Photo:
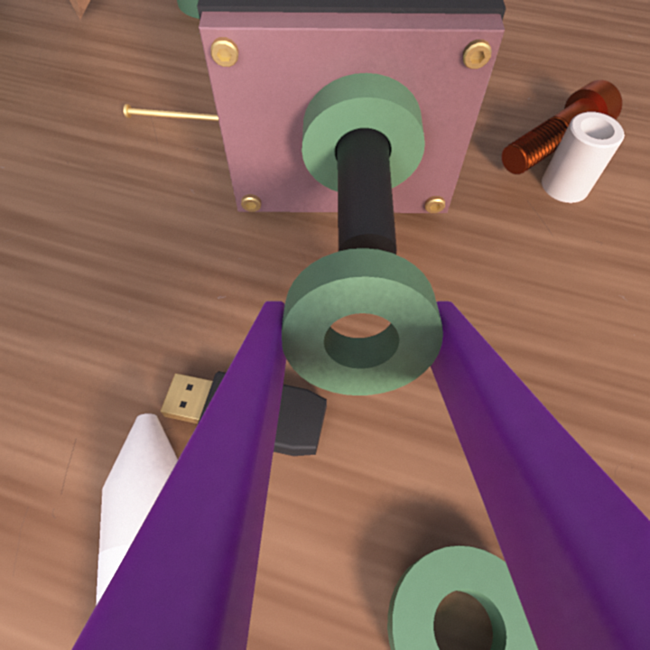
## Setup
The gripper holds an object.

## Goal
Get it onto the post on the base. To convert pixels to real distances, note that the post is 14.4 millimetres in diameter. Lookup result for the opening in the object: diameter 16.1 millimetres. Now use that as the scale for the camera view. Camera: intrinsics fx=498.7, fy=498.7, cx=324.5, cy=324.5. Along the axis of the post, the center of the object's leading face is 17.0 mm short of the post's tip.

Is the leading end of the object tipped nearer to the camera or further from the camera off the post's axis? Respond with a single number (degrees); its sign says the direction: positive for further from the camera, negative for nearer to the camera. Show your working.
If it were straight, the object would be seen about 59° from end-on
It's seen about 40° from end-on
Its back end leans 59 - 40 = 19° nearer to the camera, so its leading end points further from the camera
=> 19

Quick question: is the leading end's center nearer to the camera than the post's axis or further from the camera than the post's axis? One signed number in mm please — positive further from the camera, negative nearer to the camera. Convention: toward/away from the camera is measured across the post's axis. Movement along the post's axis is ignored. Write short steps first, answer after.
Leading end at (359, 311), post at (367, 252)
Gap along the axis ≈ 17.0 mm
Pushed straight on, it lands at (357, 252)
Its miss has a component of 0.9 px nearer to the camera
Scale that way ≈ 2.52 px/mm
Offset = 0.9 / 2.52 = 0.4 mm
=> -0.4

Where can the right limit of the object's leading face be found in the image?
(435, 307)

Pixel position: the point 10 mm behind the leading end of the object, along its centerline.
(361, 341)

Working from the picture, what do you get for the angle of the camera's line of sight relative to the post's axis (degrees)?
52°

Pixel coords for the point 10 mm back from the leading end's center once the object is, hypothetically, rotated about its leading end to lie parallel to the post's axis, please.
(361, 351)

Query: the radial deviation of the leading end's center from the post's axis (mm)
2.4 mm
